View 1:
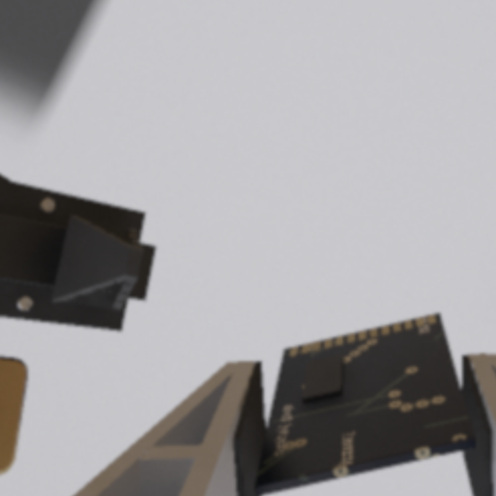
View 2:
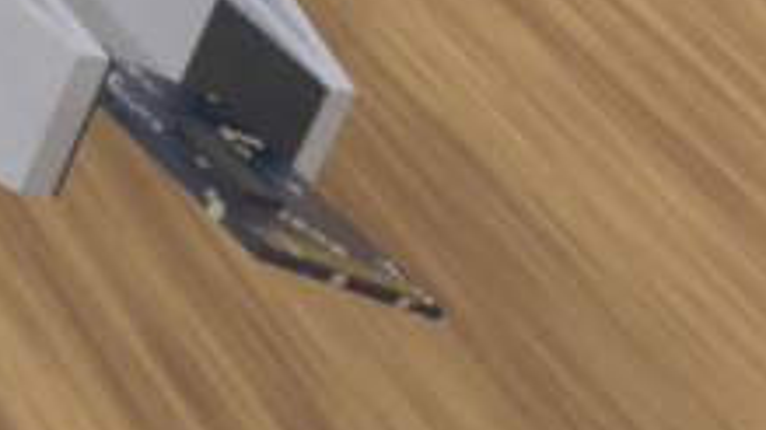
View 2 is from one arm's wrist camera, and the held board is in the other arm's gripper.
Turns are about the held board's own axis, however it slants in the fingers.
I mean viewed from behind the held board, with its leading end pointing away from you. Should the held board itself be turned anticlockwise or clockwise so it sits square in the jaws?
Clockwise

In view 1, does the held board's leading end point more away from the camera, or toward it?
Away

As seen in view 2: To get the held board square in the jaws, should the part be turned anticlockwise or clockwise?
Anticlockwise

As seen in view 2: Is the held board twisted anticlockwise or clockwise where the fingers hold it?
Clockwise

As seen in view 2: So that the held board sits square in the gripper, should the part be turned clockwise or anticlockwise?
Anticlockwise
